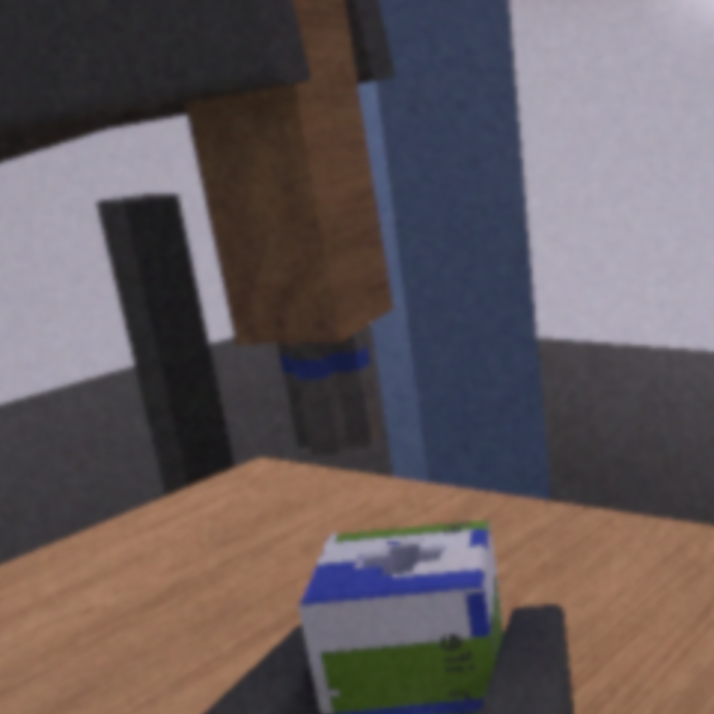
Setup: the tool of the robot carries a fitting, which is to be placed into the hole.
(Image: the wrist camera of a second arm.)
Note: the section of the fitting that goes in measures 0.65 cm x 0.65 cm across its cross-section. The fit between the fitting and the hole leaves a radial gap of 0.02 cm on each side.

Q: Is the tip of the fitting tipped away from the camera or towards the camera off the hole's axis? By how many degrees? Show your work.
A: If it were straight, the fitting would be seen about 74° from end-on
It's seen about 74° from end-on
Its rear end leans 74 - 74 = 0°
=> 0 degrees
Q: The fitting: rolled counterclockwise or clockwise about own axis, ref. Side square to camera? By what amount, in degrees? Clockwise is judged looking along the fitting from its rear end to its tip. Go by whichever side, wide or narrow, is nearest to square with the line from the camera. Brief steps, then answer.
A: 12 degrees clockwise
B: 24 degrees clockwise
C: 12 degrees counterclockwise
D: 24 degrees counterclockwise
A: Across its tip, its midline runs from (303, 444) to (378, 442)
Square to the camera, that would run from (300, 449) to (380, 437)
So it's rolled about 24° clockwise
=> B
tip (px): (340, 443)
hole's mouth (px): (400, 556)
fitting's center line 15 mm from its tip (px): (306, 257)
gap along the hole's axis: 10.9 mm
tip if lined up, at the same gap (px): (380, 437)
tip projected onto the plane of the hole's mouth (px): (363, 564)
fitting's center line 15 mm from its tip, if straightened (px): (306, 257)
